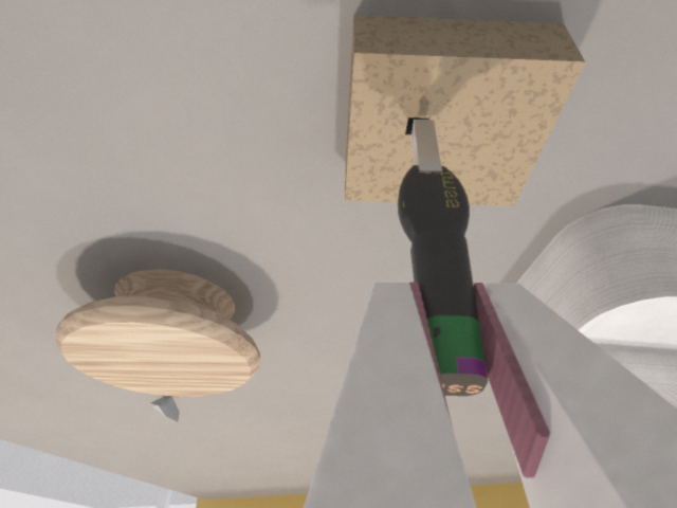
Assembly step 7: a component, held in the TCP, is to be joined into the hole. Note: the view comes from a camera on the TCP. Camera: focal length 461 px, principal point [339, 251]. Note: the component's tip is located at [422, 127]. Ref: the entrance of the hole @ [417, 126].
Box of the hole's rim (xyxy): [404, 117, 429, 135]
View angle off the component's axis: 35.5°
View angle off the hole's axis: 38.7°
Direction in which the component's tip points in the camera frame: [0.04, -0.76, 0.64]
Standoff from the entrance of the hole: 4 mm
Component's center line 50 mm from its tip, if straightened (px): [450, 309]
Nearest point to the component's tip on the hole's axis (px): [418, 138]
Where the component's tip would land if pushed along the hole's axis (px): [420, 116]

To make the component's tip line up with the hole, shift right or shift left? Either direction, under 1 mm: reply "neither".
Left

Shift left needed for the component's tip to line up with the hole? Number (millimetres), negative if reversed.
1

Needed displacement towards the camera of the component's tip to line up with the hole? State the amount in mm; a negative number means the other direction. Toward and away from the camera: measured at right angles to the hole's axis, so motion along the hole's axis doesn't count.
-3

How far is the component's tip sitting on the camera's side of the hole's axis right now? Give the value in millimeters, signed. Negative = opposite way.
3

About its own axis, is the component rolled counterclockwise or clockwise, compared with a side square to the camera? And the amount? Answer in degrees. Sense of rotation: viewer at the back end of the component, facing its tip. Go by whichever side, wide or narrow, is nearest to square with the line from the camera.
Clockwise, 14.0°

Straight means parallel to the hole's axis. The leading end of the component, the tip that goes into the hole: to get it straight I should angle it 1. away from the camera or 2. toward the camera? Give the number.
2

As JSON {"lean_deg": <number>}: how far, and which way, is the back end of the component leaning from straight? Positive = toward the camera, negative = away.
{"lean_deg": 3.4}
